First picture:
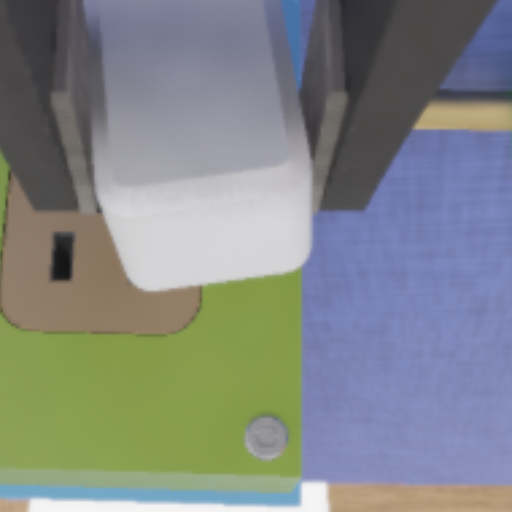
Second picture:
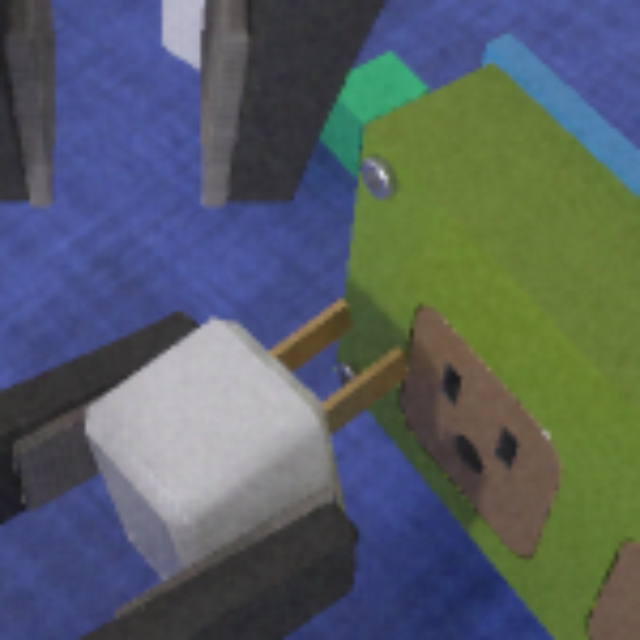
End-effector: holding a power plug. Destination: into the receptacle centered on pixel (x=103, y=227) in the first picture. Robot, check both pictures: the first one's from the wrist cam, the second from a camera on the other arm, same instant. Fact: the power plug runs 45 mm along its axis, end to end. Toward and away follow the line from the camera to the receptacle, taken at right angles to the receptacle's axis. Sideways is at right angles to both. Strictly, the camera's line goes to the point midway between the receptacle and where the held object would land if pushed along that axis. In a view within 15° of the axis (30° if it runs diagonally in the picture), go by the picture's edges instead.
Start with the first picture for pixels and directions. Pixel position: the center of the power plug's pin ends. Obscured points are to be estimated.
(216, 225)
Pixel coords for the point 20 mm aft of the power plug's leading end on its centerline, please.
(205, 164)
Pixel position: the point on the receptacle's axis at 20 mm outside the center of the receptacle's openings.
(92, 182)
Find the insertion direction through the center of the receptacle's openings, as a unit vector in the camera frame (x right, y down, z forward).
[0.00, 0.37, 0.93]
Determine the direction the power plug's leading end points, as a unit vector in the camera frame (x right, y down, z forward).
[0.09, 0.46, 0.88]
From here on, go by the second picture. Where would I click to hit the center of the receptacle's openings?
(473, 434)
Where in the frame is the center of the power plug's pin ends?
(378, 356)
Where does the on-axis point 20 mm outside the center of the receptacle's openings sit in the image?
(364, 498)
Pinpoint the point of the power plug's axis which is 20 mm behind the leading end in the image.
(278, 431)
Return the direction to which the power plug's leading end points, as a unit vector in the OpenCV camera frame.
[0.80, -0.53, 0.27]
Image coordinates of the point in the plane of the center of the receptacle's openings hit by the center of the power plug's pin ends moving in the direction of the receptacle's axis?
(398, 345)
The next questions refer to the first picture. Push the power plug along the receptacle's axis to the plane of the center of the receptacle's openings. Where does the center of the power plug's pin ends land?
(216, 233)
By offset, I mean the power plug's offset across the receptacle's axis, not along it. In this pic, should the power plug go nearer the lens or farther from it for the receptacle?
Farther
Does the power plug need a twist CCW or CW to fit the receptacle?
It needs an 8° twist CW.
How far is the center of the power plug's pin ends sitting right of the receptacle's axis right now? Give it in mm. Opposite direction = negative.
18
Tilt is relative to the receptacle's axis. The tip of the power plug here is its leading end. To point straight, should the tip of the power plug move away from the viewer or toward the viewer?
away
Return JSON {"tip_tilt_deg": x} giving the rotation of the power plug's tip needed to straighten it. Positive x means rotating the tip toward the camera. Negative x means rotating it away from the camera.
{"tip_tilt_deg": -7}
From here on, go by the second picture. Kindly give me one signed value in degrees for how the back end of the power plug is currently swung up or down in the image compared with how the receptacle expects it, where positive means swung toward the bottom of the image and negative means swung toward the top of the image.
+7°
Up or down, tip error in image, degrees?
Up 7°
